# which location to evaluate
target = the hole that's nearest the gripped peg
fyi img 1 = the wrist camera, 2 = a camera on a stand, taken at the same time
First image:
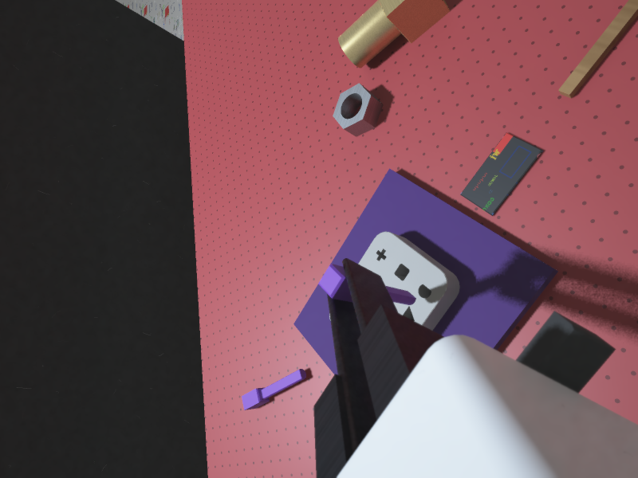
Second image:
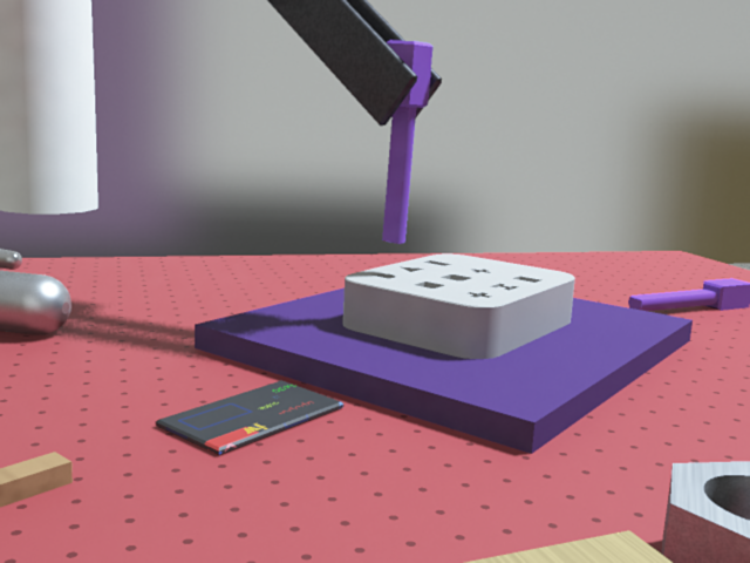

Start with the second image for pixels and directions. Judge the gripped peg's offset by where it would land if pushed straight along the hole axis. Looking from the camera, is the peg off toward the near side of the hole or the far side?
Far side

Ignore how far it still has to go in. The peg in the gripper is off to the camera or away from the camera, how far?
Away from the camera, 5 mm.

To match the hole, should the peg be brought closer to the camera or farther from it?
Closer

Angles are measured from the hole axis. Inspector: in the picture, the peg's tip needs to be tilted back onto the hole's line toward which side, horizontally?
Right

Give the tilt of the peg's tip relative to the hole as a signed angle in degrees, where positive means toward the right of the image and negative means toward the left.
-2°

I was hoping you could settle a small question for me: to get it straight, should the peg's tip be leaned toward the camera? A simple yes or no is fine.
Yes

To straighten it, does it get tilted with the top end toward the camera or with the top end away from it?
Top away

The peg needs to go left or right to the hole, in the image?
Left
